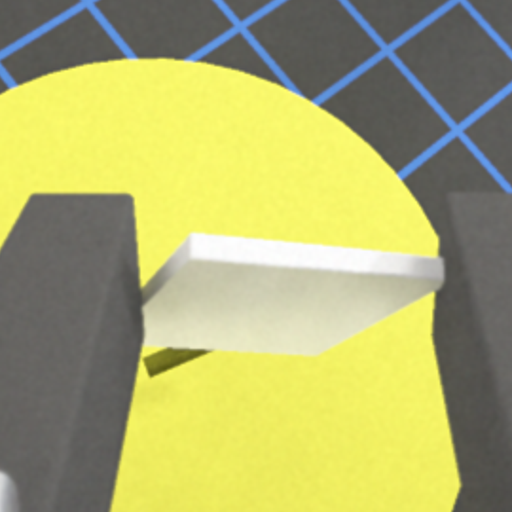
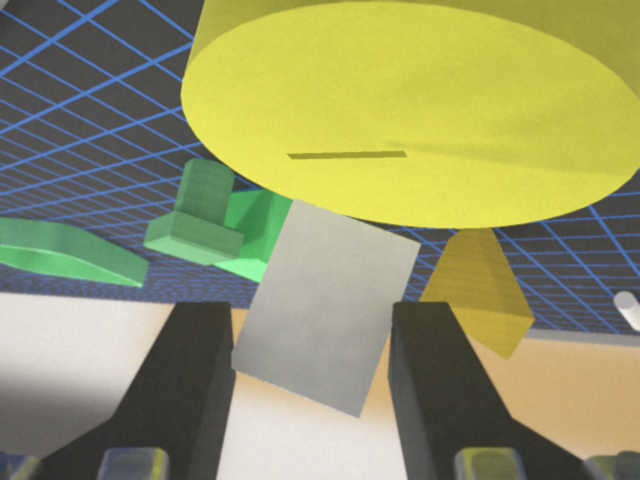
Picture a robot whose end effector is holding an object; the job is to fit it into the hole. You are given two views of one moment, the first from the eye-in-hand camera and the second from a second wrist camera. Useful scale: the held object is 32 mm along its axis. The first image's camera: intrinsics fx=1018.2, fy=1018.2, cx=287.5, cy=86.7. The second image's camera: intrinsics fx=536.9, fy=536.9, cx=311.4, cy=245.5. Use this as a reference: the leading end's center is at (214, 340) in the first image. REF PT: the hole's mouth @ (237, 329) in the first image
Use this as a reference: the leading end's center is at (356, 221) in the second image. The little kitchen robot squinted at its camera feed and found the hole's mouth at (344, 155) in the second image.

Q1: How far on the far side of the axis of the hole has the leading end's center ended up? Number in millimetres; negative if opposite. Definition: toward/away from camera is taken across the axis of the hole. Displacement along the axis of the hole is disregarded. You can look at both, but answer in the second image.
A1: -3.7
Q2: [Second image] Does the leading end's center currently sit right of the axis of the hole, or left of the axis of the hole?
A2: right
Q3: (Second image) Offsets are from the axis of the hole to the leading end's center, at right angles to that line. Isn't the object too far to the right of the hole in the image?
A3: Yes
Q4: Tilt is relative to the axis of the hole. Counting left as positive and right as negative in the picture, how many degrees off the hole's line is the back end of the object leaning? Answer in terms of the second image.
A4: 11°
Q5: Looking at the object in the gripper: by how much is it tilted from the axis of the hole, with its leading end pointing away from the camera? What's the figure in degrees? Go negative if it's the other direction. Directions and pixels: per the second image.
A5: -4
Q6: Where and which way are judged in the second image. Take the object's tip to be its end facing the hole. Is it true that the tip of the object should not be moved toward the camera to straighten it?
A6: Yes
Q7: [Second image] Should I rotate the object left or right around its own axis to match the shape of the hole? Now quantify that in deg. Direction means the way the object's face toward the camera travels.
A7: 24° left
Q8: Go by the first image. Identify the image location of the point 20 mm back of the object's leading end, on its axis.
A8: (278, 294)
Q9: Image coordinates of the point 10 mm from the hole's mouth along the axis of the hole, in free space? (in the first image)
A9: (249, 314)
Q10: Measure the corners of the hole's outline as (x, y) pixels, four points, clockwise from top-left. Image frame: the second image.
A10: (285, 153), (404, 150), (407, 157), (291, 159)
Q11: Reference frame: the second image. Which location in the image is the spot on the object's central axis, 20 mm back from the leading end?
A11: (317, 325)
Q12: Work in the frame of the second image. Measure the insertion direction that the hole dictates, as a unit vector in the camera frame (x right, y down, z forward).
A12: [0.18, -0.95, 0.26]
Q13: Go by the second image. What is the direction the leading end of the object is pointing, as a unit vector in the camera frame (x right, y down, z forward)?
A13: [0.36, -0.92, 0.18]
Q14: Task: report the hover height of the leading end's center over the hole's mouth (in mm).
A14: 14.1
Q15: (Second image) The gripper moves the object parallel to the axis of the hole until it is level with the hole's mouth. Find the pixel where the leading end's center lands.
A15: (368, 150)
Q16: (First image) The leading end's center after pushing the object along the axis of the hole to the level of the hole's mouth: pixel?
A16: (201, 358)
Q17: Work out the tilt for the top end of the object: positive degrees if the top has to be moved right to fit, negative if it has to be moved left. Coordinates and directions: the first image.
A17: -11°
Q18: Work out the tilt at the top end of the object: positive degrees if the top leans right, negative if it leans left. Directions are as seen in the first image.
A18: +11°
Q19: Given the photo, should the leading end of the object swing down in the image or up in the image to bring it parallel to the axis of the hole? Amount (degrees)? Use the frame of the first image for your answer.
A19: 4° up
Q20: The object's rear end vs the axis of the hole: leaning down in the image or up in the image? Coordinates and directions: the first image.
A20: up
